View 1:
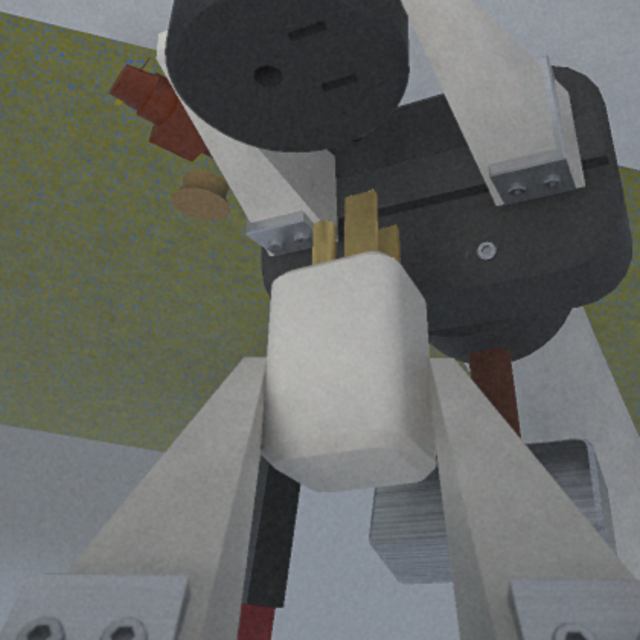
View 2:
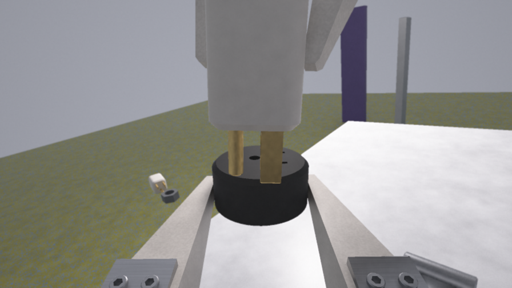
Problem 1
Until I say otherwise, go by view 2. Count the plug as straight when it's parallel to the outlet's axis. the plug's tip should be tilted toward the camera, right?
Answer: no
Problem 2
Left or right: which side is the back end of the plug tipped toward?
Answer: Right
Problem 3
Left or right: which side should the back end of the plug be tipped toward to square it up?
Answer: Left
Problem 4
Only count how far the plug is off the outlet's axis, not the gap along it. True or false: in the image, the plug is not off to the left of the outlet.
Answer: False
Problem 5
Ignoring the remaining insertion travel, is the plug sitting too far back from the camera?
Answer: No.
